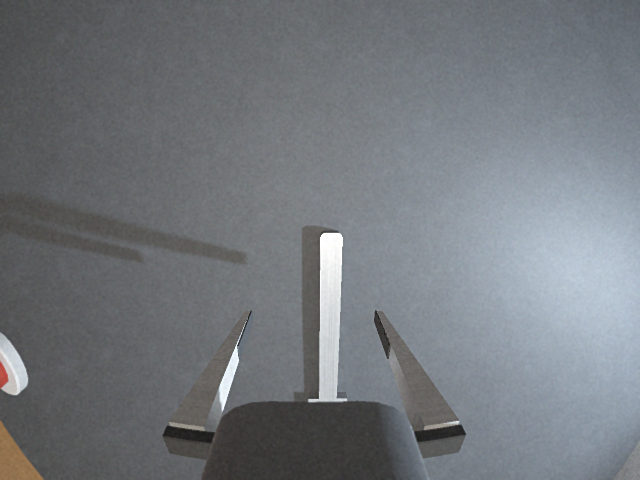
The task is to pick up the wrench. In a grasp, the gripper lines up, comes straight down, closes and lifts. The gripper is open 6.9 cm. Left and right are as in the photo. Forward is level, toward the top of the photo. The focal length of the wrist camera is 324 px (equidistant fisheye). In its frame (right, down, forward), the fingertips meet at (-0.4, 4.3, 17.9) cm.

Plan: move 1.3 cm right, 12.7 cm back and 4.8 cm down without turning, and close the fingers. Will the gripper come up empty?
No
